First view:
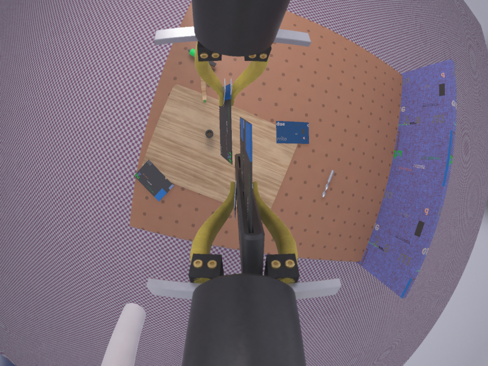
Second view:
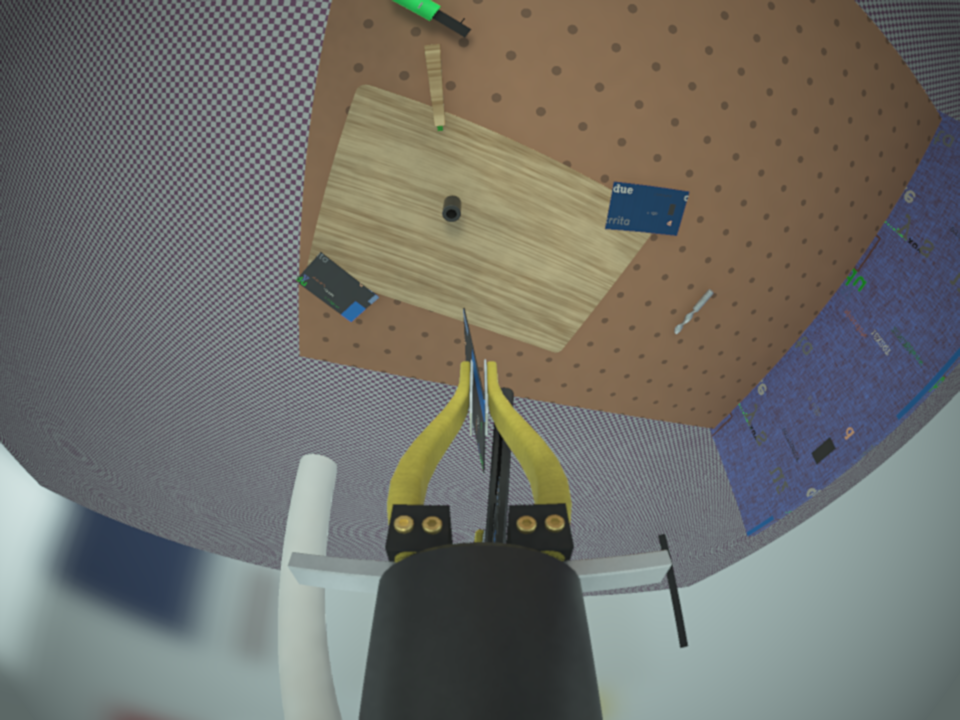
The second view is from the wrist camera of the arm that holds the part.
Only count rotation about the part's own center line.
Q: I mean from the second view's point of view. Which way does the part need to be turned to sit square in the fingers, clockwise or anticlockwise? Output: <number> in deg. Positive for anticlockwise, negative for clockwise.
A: -10
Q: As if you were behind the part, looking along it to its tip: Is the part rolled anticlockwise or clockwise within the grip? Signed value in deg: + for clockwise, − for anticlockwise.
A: -10
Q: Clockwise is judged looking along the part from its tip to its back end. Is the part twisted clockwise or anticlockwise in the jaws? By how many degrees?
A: clockwise, 10°
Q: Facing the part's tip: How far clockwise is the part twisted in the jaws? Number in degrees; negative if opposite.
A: 10
